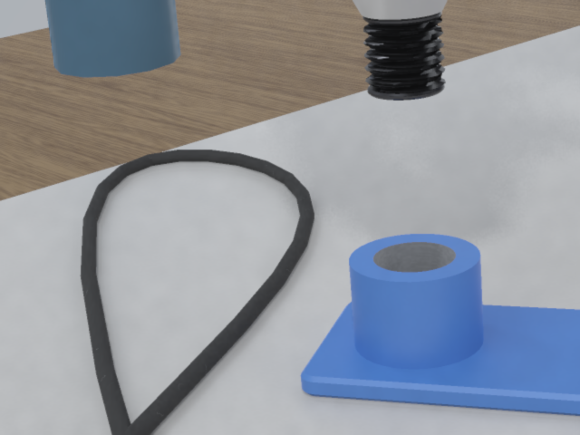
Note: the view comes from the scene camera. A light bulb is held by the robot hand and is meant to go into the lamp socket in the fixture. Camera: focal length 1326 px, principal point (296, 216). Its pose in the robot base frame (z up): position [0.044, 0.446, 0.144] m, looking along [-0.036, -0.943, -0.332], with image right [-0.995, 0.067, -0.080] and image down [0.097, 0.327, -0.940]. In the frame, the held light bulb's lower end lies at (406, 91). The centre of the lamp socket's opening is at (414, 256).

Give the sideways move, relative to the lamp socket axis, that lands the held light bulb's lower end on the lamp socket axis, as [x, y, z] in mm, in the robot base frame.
[0.1, -0.1, 0.0]
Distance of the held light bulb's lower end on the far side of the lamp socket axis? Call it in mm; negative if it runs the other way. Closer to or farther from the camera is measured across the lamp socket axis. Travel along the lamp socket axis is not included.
-0.1
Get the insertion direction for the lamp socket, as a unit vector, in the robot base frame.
[0.00, 0.00, -1.00]
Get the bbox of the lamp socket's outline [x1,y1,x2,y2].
[373, 241, 455, 272]
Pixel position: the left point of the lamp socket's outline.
(373, 258)
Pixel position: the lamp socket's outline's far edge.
(413, 242)
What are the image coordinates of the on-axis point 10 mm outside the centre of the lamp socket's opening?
(411, 204)
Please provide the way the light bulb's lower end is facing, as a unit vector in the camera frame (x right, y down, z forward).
[0.08, 0.94, 0.33]
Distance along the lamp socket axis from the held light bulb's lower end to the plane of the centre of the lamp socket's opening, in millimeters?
31.0 mm
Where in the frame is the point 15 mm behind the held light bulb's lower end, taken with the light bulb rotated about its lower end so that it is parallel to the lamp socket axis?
(401, 5)
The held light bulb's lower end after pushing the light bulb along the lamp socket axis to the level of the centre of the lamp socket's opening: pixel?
(415, 256)
